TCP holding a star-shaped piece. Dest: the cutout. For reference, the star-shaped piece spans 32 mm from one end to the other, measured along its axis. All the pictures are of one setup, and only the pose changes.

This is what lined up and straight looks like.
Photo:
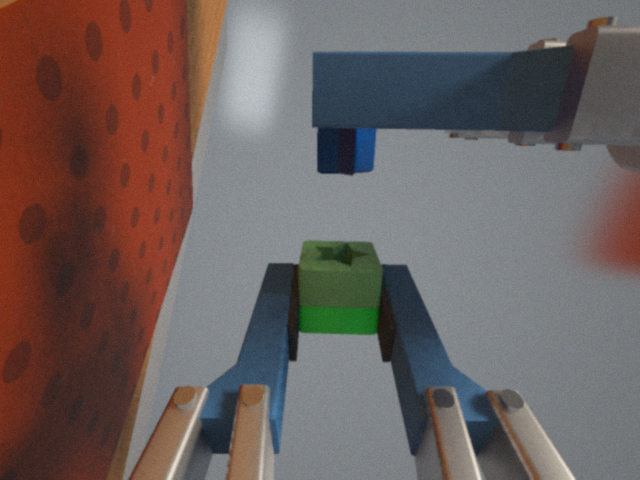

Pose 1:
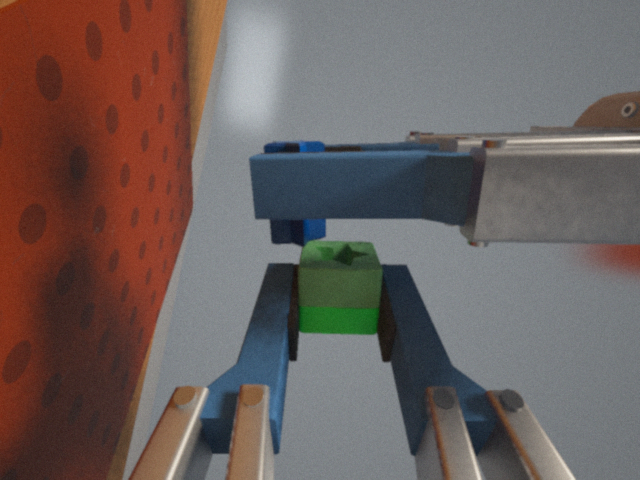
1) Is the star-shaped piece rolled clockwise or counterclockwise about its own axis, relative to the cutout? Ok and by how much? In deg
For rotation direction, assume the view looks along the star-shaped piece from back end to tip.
0 degrees
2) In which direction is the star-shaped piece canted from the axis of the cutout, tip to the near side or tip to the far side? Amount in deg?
0 degrees
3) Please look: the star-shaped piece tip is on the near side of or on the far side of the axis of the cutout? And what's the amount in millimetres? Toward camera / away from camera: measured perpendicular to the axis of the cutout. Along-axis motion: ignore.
0.1 mm to the near side
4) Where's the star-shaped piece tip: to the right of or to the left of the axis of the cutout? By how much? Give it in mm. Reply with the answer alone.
14.3 mm left
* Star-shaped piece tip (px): (297, 239)
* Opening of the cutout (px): (339, 253)
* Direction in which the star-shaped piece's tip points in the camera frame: [0.02, 0.94, 0.35]
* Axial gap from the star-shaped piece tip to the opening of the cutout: 5.1 mm

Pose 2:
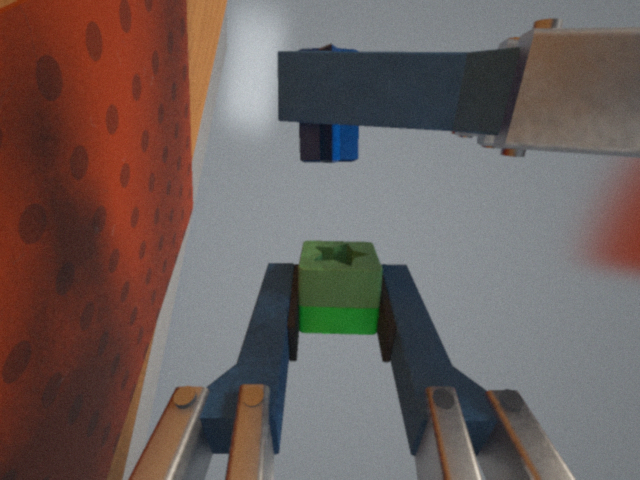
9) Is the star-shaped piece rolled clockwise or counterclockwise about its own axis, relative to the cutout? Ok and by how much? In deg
11 degrees clockwise
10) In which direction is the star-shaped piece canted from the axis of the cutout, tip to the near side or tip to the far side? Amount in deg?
3 degrees to the near side
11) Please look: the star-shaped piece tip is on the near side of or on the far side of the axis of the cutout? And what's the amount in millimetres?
4.1 mm to the far side
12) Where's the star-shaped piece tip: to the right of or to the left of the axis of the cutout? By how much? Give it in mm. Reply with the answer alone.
4.6 mm left
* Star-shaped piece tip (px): (328, 161)
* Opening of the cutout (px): (339, 253)
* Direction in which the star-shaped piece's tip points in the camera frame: [0.01, 0.95, 0.30]
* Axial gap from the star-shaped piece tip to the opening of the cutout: 30.4 mm
